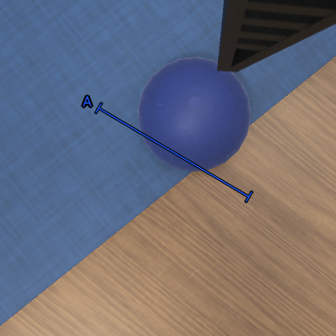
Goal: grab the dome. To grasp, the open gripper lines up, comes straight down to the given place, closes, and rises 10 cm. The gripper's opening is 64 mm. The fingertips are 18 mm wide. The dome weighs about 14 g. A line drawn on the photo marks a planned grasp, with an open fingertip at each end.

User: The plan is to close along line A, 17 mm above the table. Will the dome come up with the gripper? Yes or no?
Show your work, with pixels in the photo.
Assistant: Open fingertips: [98, 108] and [248, 196]
Way in: clear.
The fingers overlap it by 3 mm from their tips.
They meet a corner or a slope.
That's too steep for friction to hold.
Answer: No
